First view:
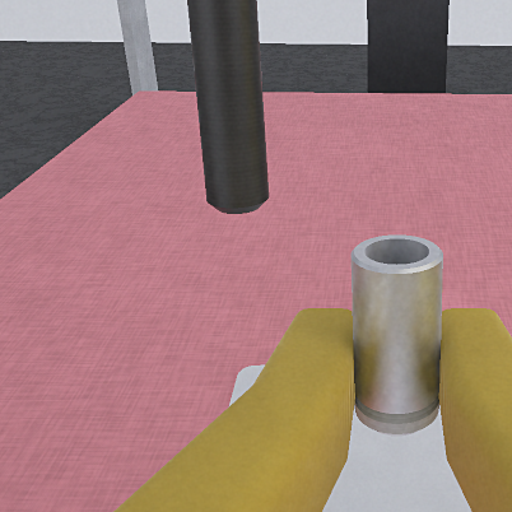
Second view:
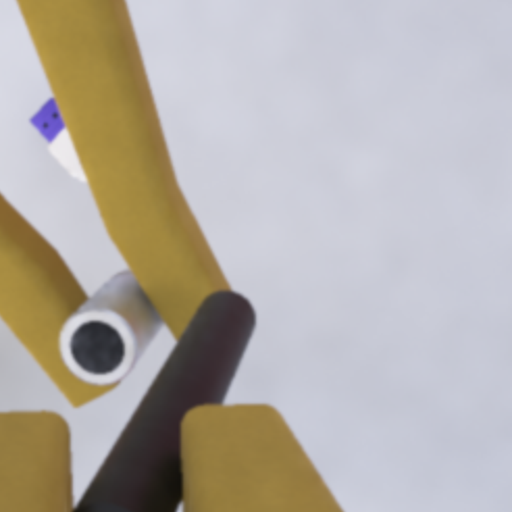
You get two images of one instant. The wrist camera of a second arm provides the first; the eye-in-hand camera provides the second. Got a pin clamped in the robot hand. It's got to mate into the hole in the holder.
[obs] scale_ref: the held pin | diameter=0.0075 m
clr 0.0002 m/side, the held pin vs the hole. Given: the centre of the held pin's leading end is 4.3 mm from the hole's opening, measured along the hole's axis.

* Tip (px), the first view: [238, 207]
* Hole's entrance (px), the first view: [397, 251]
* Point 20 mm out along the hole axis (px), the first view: [397, 84]
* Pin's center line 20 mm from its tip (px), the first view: [225, 39]
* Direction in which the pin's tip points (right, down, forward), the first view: [-0.01, 0.94, 0.35]
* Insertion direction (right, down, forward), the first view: [0.00, 0.93, 0.36]
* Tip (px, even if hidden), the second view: [227, 315]
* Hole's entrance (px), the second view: [97, 347]
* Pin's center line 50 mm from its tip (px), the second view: [138, 488]
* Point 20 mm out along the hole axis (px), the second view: [53, 399]
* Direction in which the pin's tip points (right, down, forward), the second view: [0.25, -0.26, 0.93]
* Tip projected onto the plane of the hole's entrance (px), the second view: [233, 306]
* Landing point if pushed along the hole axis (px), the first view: [241, 239]
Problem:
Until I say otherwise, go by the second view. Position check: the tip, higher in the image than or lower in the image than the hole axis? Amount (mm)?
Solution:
Higher, 7.2 mm
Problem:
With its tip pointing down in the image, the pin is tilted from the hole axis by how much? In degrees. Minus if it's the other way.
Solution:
-1
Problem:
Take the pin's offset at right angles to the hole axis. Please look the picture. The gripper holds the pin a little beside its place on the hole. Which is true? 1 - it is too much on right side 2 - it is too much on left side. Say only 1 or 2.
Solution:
1
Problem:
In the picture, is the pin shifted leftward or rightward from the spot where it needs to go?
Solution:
It's shifted rightward.
